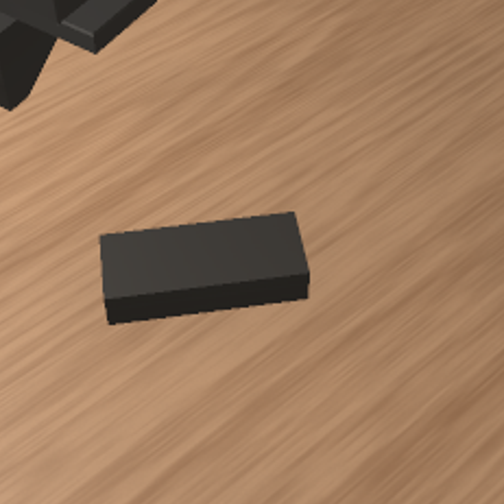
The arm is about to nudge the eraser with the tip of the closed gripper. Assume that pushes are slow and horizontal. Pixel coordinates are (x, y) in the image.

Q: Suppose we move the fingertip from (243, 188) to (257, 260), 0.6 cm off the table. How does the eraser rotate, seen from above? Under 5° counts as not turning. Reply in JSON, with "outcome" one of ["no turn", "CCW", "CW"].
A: {"outcome": "CW"}
